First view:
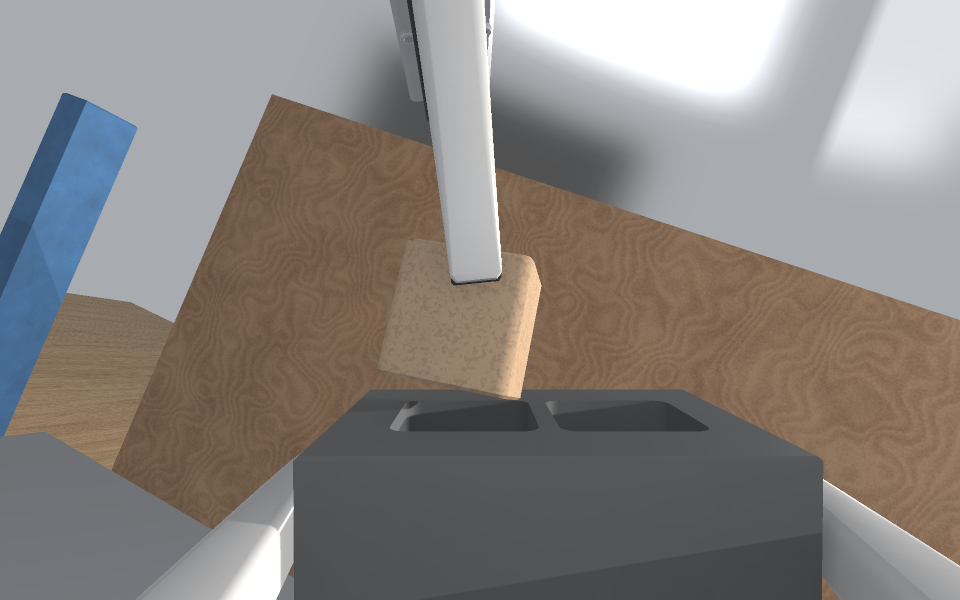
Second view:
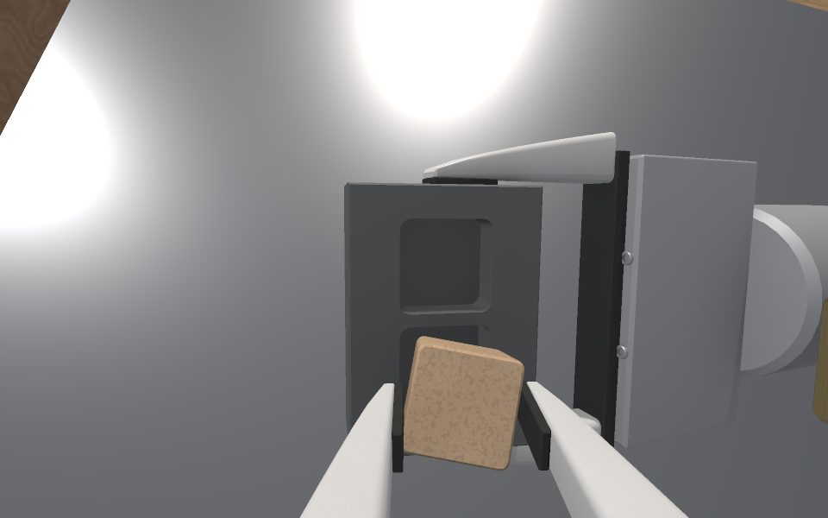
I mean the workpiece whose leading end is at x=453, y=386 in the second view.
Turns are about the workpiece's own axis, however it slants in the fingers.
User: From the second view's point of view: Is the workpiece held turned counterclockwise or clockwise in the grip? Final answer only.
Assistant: clockwise

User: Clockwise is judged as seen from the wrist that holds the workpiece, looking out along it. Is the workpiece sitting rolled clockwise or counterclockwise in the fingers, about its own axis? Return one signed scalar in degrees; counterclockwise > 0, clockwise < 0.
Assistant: -11.2

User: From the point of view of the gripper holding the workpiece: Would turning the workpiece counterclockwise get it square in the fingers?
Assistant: yes
